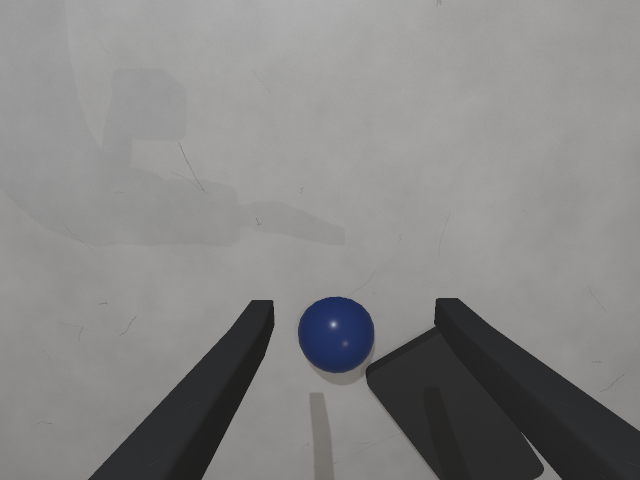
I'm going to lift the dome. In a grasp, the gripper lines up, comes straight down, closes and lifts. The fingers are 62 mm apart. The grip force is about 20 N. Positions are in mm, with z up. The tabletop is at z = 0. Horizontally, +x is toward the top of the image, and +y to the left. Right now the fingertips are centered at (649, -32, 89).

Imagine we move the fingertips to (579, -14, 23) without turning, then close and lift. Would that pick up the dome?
No.
